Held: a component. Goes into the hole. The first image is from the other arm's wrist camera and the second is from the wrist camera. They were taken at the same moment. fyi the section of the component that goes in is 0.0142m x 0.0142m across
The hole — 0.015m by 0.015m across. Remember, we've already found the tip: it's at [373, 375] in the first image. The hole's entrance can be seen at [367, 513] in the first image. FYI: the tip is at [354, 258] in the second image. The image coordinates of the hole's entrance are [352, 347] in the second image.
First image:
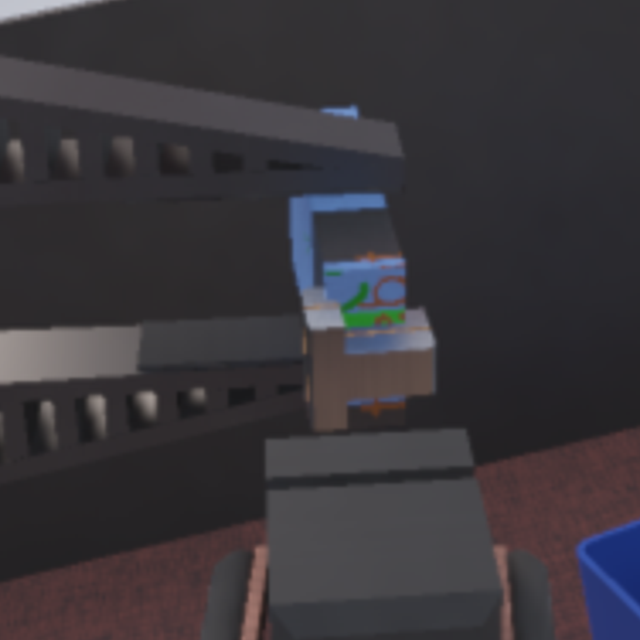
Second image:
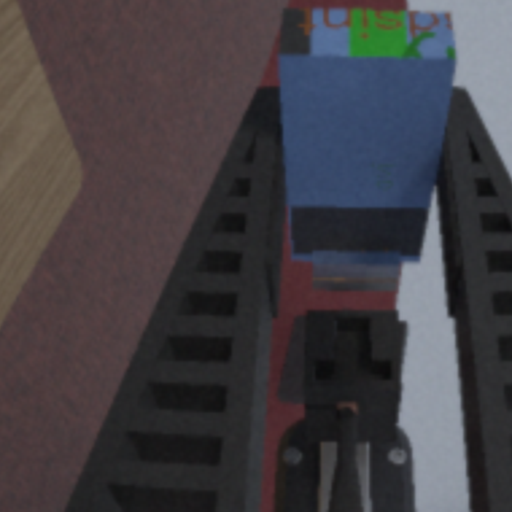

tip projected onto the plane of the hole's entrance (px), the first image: [392, 512]
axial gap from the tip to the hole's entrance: 2.56 cm

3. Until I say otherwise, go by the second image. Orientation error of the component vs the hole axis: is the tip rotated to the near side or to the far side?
far side

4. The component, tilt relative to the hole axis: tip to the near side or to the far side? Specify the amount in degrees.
far side, 4°
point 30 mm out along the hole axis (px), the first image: [348, 356]
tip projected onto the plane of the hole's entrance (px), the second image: [352, 337]
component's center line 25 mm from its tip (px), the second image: [360, 165]

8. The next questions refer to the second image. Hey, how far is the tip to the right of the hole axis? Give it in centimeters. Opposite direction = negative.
-0.01

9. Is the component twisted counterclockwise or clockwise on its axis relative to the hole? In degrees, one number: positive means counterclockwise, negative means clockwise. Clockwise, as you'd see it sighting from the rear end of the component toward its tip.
0
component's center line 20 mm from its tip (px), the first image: [350, 290]

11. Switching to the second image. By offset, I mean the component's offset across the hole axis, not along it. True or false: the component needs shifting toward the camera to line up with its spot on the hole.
True
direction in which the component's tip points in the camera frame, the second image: [-0.03, 0.73, 0.68]
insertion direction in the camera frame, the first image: [0.10, 0.43, -0.90]
